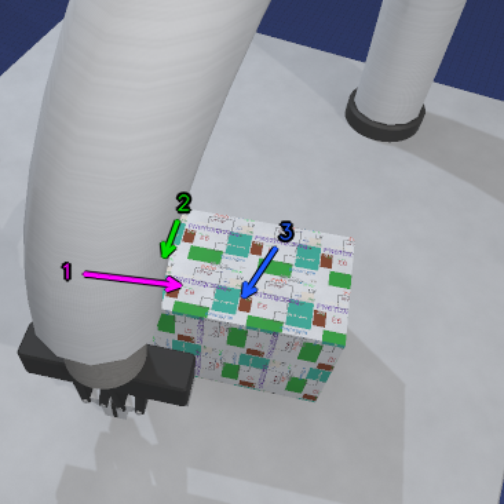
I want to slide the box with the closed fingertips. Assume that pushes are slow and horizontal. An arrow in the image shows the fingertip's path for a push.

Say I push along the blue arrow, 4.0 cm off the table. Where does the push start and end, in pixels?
From [275, 248] to [244, 295]

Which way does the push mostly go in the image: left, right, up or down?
down

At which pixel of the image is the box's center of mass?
[236, 304]

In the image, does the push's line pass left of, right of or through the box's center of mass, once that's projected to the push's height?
Through it

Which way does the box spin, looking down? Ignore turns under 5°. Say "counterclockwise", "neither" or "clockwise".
neither
